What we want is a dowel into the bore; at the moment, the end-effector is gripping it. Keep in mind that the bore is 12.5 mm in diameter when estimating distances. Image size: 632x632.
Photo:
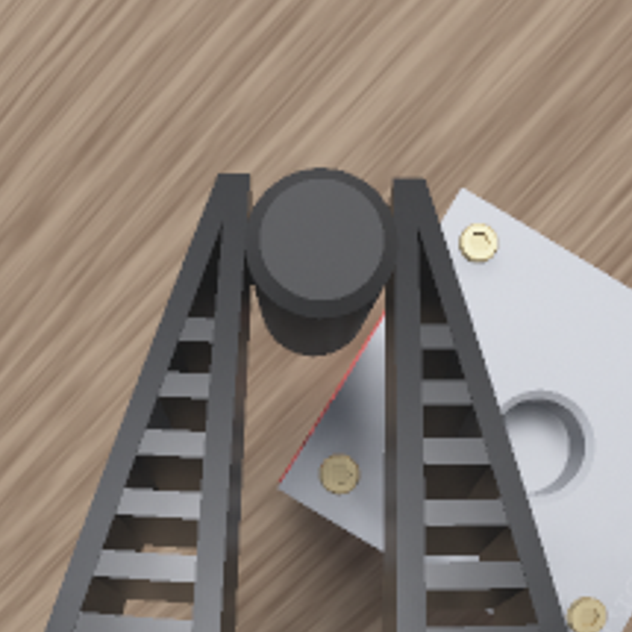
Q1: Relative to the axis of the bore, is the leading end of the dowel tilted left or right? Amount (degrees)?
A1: Left, 1°
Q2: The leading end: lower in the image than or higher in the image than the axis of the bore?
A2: Higher
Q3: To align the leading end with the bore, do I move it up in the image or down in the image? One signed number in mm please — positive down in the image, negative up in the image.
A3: 16.9
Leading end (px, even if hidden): (313, 304)
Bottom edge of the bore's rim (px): (540, 496)
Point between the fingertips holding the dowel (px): (321, 203)
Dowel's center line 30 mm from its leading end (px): (319, 258)
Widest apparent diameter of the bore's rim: 99 px
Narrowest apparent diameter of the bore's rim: 95 px
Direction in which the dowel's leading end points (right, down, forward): [-0.02, 0.25, 0.97]
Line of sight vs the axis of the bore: 13°
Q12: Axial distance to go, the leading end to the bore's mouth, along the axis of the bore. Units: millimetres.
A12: Can't tell exactly from nearly end-on: roughly 3 to 17 mm. A look from the side would settle it.
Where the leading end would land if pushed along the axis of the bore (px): (312, 316)
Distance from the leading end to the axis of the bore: 33.2 mm
